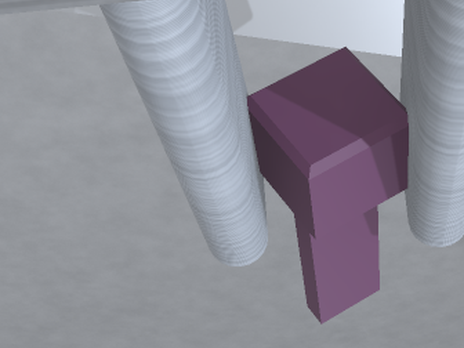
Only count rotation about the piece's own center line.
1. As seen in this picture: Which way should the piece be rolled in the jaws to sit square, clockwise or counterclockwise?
Clockwise
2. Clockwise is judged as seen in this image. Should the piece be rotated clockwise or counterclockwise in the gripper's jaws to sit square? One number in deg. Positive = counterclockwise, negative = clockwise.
-29
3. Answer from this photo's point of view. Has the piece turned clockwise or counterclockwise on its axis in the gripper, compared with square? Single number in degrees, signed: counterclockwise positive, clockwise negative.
+29
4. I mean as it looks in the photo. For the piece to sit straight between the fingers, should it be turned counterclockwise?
No
